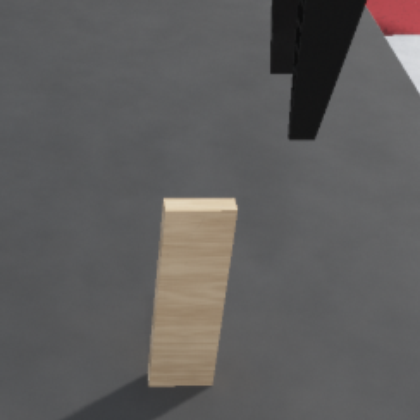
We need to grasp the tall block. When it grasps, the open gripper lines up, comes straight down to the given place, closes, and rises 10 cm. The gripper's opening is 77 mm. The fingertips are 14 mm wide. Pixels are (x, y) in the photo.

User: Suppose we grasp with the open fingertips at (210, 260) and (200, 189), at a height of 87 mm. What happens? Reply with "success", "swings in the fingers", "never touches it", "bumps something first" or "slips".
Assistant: bumps something first
